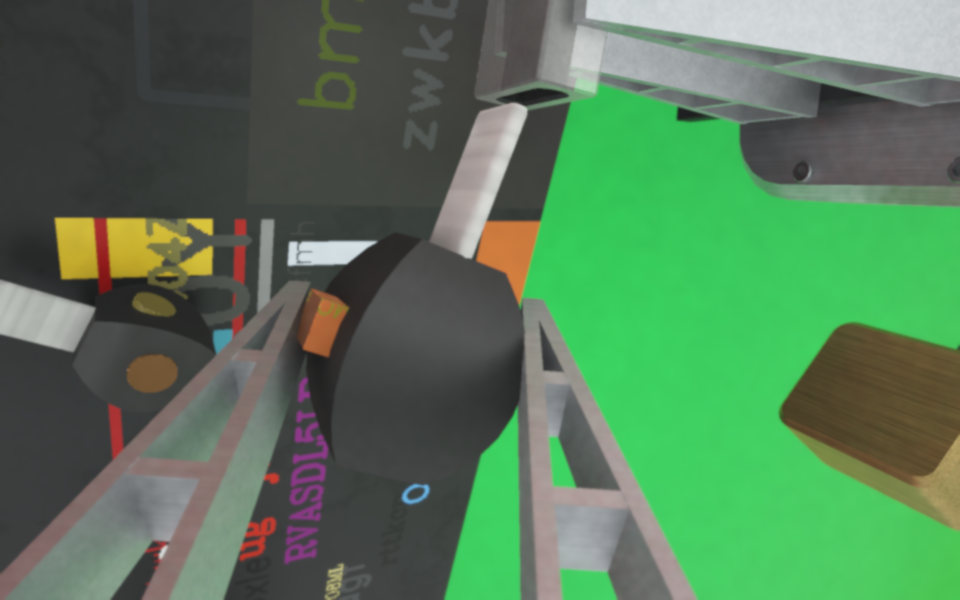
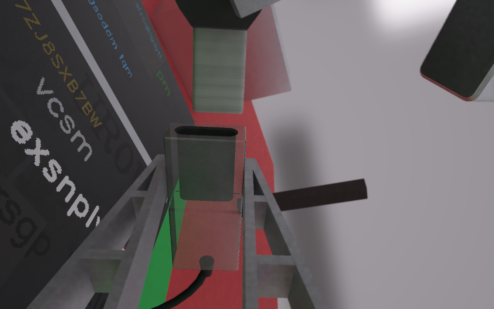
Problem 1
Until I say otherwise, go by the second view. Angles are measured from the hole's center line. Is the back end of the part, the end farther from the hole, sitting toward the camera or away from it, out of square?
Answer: Away from it

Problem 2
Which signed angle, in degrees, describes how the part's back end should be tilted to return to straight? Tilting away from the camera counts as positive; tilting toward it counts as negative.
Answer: -13°

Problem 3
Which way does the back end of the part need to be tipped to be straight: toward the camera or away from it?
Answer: The back end needs to be tipped toward the camera.

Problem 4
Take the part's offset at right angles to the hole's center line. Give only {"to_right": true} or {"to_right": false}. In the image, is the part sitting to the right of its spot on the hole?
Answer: {"to_right": true}

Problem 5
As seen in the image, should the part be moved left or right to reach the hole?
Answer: Left

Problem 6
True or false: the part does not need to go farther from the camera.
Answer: True

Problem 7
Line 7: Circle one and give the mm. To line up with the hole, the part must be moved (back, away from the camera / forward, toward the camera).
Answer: Forward, toward the camera, 5 mm

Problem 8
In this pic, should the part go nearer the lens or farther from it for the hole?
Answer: Nearer
